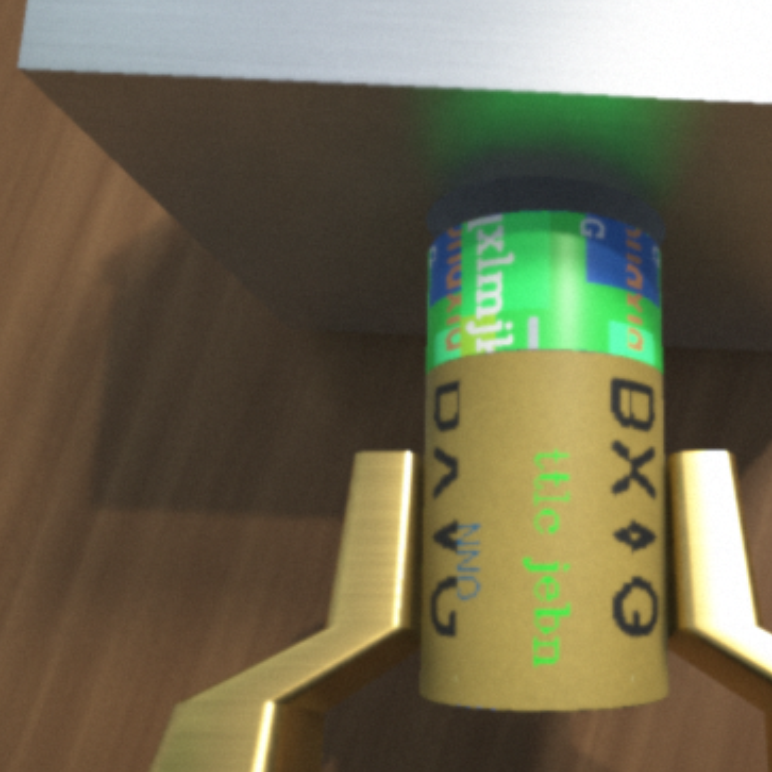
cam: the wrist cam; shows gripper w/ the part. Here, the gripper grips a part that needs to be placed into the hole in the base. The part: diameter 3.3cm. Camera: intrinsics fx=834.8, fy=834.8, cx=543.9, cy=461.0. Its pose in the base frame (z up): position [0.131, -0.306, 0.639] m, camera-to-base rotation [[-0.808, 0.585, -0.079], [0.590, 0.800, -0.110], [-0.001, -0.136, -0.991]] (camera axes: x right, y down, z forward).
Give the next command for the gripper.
Tilt the part's rear end 2.7° left, pivoting on its leading end. Shift the part 1.1 mm away from the camera. Then guide it straight in.
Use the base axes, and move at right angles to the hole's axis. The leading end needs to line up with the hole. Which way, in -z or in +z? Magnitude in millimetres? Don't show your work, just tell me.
1.1 mm -z
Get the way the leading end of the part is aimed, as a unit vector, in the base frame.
[-0.59, -0.81, 0.00]
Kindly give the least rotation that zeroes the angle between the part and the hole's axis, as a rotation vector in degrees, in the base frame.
[0, 0, -3]
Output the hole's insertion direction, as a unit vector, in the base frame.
[-0.63, -0.78, 0.00]
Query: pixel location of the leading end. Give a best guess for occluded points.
(544, 258)
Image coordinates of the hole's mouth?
(546, 232)
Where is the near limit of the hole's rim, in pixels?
(548, 176)
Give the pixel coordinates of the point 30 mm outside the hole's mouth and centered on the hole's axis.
(535, 435)
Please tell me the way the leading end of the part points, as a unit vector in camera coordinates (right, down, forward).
[0.00, -0.99, 0.14]
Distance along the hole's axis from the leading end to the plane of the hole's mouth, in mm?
4.3 mm
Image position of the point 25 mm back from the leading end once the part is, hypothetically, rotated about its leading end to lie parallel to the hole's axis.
(535, 428)
